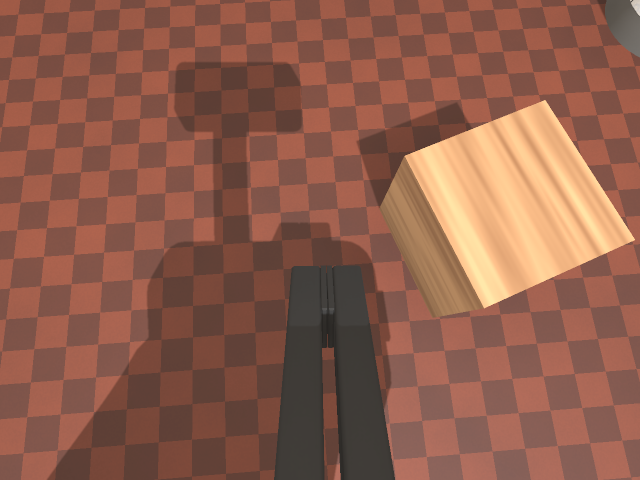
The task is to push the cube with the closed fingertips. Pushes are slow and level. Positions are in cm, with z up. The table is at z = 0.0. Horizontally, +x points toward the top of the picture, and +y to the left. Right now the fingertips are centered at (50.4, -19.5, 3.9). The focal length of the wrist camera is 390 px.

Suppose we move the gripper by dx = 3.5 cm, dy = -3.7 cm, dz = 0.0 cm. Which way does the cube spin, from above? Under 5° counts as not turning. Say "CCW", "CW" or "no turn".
CW

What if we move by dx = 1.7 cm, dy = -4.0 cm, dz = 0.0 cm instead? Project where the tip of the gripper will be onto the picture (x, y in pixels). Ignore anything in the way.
(444, 234)

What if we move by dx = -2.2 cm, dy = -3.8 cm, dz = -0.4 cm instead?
(440, 351)
